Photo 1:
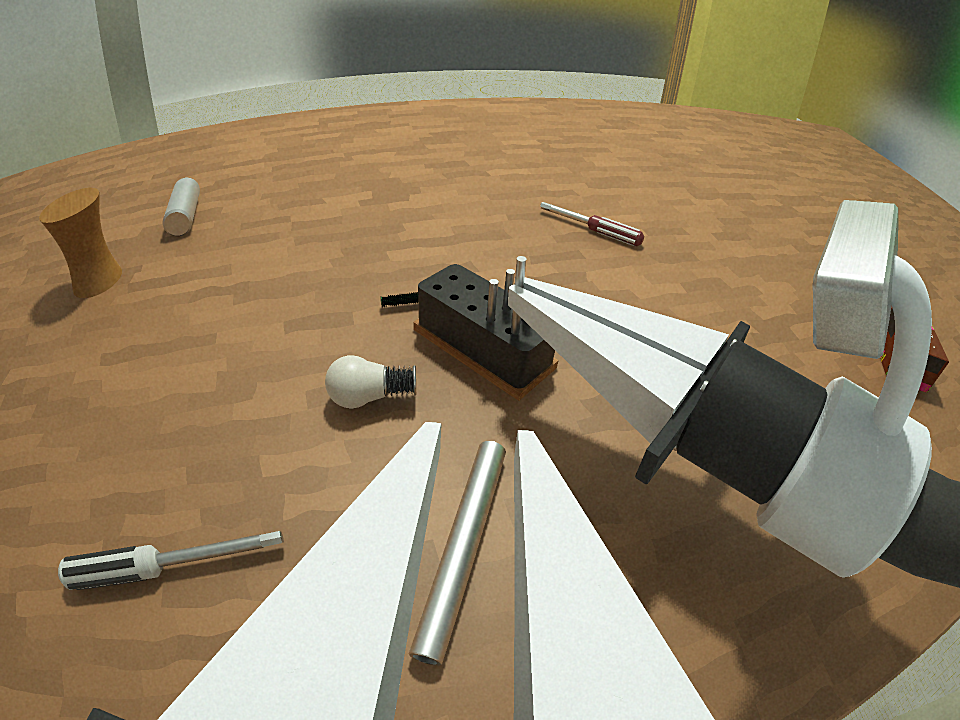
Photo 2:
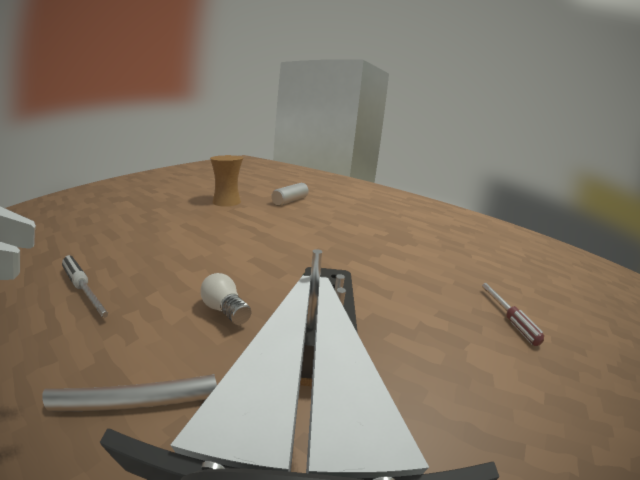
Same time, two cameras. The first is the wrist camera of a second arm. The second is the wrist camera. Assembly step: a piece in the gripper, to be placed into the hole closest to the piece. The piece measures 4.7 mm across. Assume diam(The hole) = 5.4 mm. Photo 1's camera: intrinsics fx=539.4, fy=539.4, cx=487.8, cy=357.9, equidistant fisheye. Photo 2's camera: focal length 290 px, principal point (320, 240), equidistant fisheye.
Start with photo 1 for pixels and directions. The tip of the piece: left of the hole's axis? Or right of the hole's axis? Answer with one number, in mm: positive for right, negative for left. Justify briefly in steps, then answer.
Tip at (515, 331), hole at (509, 330)
Gap along the axis ≈ 1.7 mm
Pushed straight in, it lands at (514, 334)
Its miss has a component of 5.2 px right
Scale that way ≈ 1.86 px/mm
Offset = 5.2 / 1.86 = 2.8 mm
=> 2.8

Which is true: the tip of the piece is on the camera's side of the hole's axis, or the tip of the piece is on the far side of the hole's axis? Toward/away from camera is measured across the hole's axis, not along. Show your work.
Photo 1: tip at (515, 331), hole at (509, 330)
Photo 2: tip at (311, 326), hole at (311, 324)
Let g be the gap along the axis, d the offset away from photo 1's camera, and s the offset to the right in photo 1
s ≈ 2.8 mm
In photo 1 it looks -0.1 mm out along the axis: 0.76 g + 0.65 d = -0.1
In photo 2 it looks 0.0 mm across the axis (right is positive): 0.82 d + 0.57 s = 0.0
Solving: g = 1.5 mm, d = -1.9 mm
=> camera's side

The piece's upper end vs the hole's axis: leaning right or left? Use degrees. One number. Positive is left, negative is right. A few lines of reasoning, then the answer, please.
Tip at (515, 331)
30 mm back along its center line: (519, 286)
If it were straight, that would be at (521, 286)
The difference has a component of 1.9 px left
At about 2.0 px/mm, that's 1.9 / 2.0 = 1.0 mm
Its upper end leans asin(1.0 / 30) = 2° that way, so its tip points right
=> 2

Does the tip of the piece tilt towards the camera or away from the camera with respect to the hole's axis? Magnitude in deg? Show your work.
If it were straight, the piece would be seen about 49° from end-on
It's seen about 50° from end-on
Its upper end leans 50 - 49 = 1° away from the camera, so its tip points towards the camera
=> 1° towards
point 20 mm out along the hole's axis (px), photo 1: (513, 301)
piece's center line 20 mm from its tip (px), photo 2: (313, 296)
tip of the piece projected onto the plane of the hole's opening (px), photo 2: (310, 328)
